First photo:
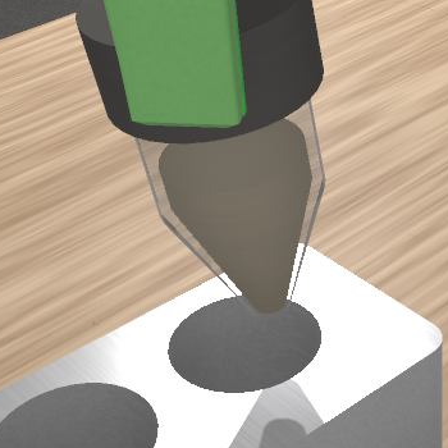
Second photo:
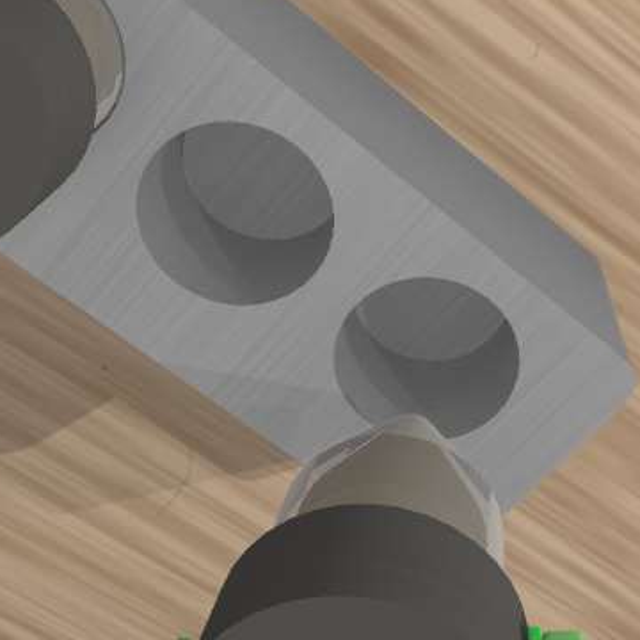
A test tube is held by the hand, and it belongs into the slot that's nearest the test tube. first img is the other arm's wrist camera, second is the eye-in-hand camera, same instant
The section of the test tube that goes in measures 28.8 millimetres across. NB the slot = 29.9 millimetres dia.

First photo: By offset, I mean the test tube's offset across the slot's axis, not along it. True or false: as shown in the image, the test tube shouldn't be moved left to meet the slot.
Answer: False
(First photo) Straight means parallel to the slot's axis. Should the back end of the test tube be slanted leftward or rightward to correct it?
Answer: It should be slanted rightward.
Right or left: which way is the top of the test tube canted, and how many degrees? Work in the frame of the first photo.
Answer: Left, 5 degrees
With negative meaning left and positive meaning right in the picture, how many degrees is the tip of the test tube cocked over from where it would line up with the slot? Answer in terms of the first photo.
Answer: 5°
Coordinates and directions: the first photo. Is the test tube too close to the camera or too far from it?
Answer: Too close
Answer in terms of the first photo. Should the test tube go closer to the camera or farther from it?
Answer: Farther
